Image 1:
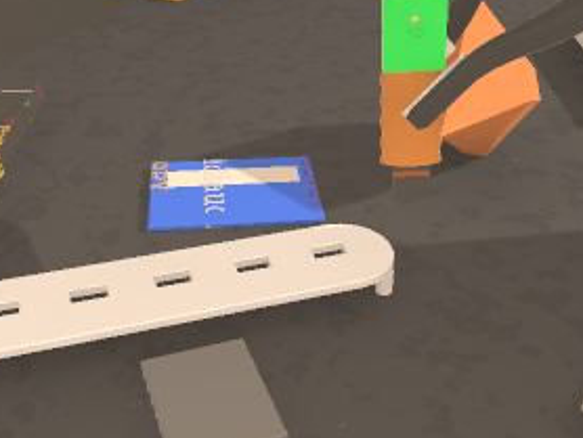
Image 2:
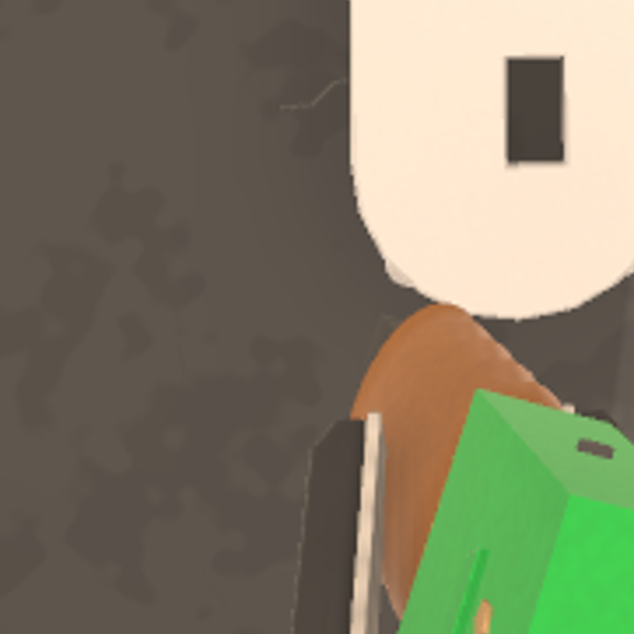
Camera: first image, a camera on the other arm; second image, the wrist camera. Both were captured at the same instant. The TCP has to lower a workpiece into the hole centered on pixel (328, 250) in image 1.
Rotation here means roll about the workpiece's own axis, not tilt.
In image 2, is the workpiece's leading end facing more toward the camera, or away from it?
away
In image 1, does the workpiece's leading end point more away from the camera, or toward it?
away
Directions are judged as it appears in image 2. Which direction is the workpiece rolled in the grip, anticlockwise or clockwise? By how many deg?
20.0 degrees clockwise
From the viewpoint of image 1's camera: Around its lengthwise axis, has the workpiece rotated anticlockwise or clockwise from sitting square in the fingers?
clockwise
